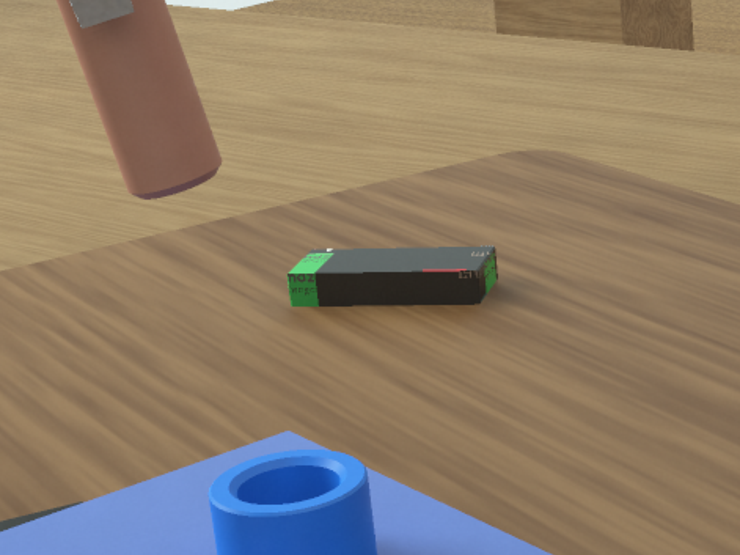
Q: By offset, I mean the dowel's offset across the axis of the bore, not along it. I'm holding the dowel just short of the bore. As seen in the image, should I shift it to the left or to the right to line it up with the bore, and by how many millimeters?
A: To the right, 9 mm
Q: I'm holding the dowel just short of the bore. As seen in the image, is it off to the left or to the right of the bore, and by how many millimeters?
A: To the left, 9 mm
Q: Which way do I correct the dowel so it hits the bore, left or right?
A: right
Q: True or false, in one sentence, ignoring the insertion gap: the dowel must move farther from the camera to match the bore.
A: True, it must move farther from the camera.
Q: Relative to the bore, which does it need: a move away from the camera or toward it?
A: away
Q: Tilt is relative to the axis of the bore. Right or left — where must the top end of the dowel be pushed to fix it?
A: It must be pushed to the right.
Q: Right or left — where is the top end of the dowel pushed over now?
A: It is pushed over to the left.
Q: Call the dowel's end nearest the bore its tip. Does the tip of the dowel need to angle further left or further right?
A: Further left
